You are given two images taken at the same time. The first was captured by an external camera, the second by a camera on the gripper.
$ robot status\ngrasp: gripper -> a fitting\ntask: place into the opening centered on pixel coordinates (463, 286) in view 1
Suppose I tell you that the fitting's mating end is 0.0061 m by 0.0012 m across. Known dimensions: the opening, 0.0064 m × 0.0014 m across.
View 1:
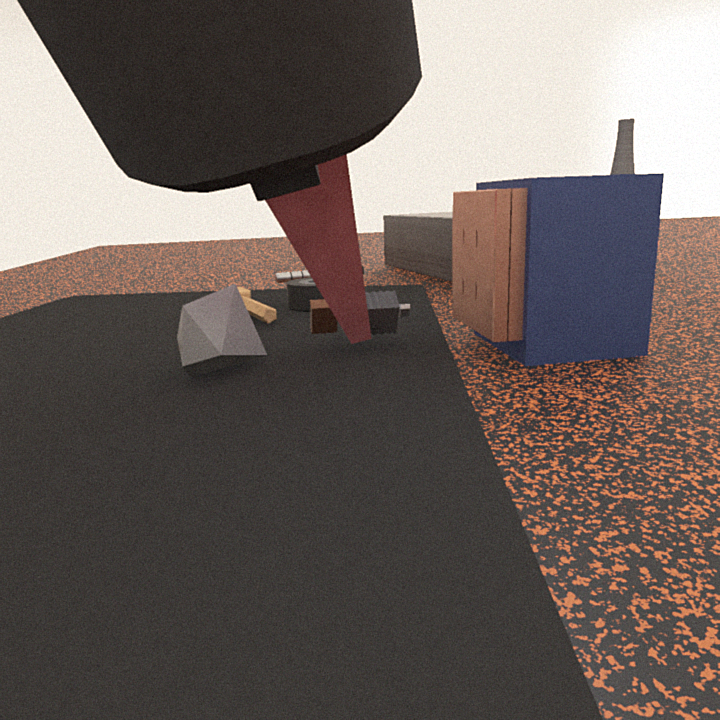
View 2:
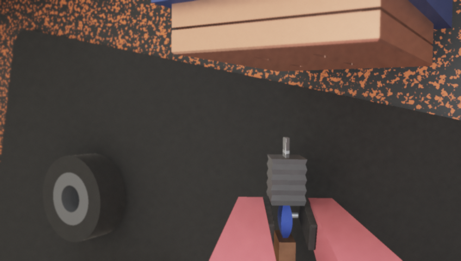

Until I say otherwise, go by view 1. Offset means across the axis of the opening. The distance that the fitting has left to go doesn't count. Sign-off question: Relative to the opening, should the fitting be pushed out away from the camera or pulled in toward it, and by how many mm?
In toward the camera, 8 mm

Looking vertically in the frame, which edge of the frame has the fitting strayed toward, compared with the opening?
The bottom edge

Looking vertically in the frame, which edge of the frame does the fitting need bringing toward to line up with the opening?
The top edge
